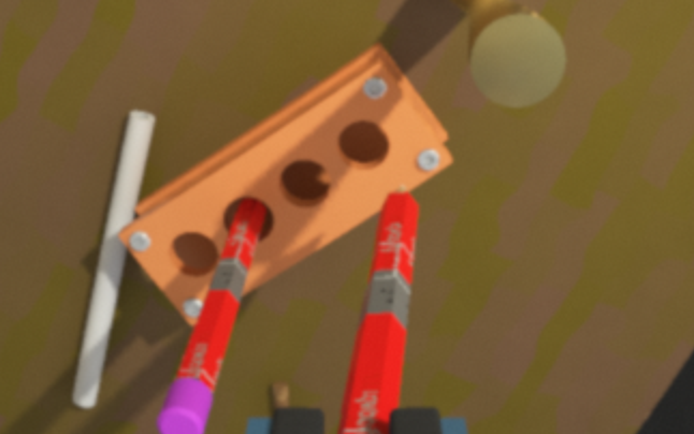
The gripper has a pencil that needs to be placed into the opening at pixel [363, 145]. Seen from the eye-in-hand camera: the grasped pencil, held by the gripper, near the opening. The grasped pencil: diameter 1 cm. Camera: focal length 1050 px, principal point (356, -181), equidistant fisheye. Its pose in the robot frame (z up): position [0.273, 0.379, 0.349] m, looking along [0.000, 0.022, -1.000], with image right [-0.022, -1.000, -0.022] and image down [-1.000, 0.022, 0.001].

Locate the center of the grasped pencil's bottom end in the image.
(402, 187)

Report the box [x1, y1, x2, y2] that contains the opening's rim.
[337, 120, 389, 170]

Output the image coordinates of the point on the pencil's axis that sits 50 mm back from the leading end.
(392, 259)

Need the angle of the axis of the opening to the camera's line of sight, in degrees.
18°

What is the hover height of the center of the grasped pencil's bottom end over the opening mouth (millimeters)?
38 mm

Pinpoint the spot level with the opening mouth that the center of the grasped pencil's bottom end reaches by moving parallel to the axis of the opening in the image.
(400, 146)

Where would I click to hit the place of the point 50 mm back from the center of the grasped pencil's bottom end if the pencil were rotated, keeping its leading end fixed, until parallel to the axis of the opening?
(406, 259)

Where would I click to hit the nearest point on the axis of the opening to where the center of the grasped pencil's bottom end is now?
(361, 186)

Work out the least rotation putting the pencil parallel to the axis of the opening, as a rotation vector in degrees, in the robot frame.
[4, 0, 0]

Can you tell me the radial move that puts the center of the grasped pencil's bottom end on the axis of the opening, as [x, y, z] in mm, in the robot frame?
[0.5, 11.5, 0.0]

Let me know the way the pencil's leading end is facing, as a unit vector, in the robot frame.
[0.00, -0.07, -1.00]

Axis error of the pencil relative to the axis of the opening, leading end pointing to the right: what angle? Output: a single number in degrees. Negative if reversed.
4

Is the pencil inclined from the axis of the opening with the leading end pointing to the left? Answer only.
no
